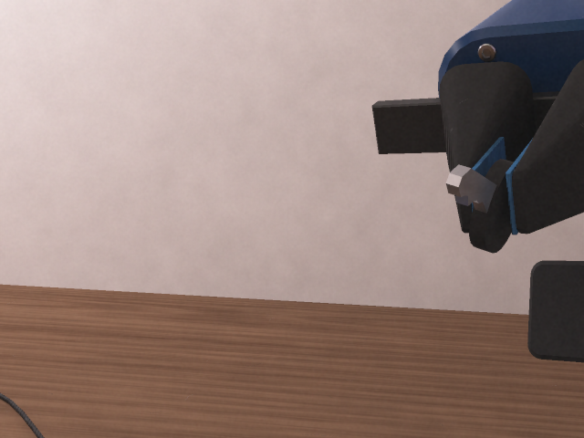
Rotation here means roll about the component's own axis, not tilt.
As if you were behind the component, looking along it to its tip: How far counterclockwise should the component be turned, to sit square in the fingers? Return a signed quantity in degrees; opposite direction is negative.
-17

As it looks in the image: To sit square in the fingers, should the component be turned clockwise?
no

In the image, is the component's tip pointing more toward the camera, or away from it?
toward
